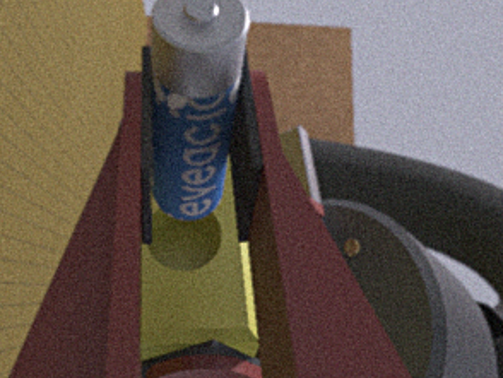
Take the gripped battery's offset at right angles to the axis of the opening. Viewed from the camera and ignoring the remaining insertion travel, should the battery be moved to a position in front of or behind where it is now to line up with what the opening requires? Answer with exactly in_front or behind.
behind
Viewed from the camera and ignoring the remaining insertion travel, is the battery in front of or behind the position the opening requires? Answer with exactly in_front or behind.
in_front
